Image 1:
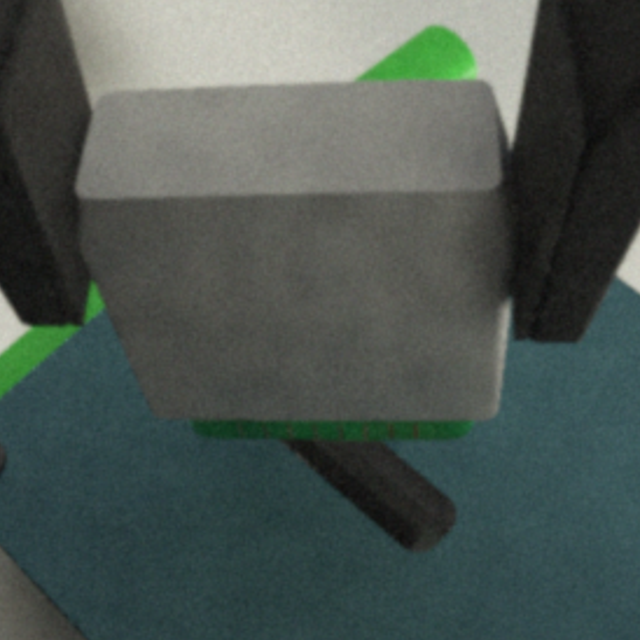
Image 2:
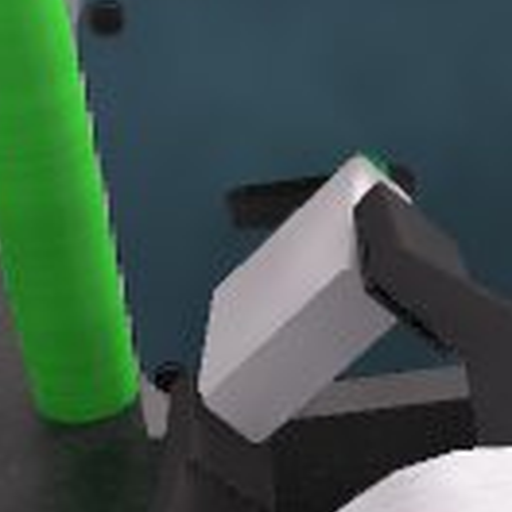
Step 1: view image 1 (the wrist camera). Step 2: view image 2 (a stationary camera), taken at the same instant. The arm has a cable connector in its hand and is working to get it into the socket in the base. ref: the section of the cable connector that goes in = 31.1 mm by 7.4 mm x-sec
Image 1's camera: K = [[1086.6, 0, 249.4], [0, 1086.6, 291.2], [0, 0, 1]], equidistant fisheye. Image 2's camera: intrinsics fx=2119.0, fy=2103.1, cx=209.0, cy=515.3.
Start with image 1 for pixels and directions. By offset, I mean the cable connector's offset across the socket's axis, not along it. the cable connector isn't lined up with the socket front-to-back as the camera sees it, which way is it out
back, away from the camera
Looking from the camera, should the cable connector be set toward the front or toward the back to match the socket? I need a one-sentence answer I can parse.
It should be set toward the front.
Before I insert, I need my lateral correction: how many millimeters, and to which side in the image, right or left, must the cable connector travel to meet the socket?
1.1 mm, right
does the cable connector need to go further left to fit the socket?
no
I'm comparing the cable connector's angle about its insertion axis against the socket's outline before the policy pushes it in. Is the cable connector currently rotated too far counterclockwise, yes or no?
Yes.
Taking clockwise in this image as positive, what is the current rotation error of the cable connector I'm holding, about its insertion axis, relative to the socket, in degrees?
-41°
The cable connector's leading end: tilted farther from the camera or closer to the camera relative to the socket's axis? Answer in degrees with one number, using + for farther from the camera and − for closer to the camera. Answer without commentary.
-3
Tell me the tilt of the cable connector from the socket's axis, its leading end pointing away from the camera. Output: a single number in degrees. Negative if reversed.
-3
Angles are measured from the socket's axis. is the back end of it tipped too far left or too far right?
left
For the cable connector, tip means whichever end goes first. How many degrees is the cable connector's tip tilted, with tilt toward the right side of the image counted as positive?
4°
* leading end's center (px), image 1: (331, 410)
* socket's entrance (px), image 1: (340, 449)
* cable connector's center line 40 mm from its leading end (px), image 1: (292, 169)
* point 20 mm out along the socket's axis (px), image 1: (340, 371)
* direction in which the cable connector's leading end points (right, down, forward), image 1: [0.14, 0.57, 0.81]
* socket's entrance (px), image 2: (320, 198)
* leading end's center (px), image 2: (313, 222)
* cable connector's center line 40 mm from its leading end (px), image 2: (302, 345)
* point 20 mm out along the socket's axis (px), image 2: (326, 252)
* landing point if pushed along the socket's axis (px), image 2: (311, 199)
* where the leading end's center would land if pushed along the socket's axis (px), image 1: (331, 442)
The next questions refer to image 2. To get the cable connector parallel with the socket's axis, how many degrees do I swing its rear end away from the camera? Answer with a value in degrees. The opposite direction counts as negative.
0
